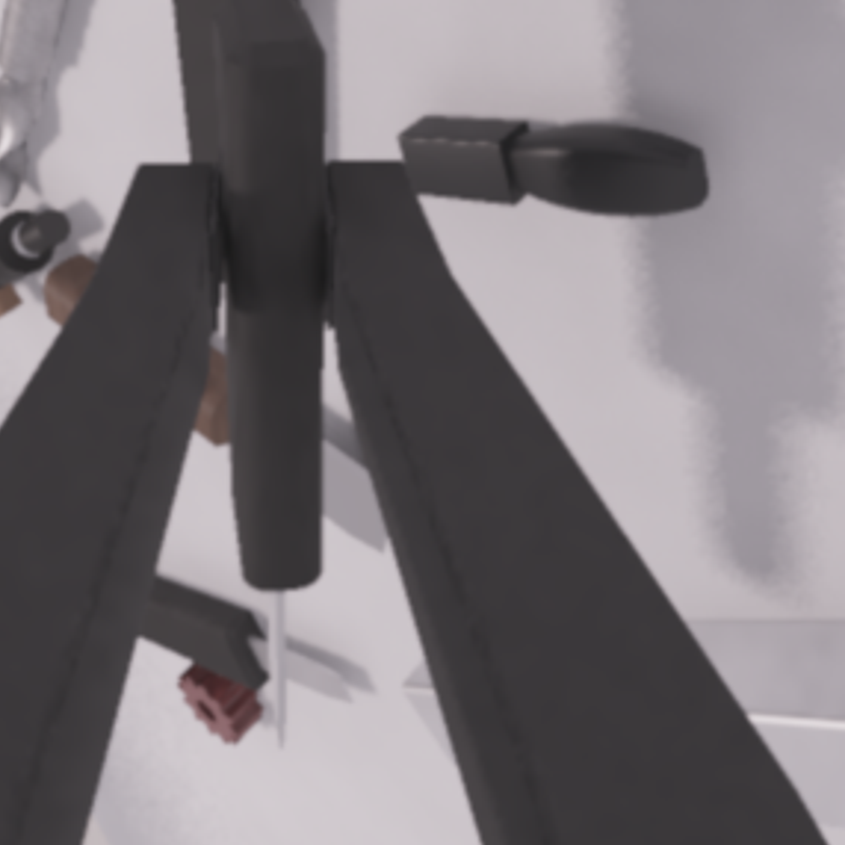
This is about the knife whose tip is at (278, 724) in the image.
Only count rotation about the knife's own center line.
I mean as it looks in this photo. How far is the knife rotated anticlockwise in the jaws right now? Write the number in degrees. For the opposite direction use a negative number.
6
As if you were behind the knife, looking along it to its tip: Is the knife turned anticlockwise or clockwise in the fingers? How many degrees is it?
6° anticlockwise
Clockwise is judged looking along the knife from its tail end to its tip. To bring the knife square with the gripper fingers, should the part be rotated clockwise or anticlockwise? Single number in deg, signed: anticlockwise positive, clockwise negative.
-6
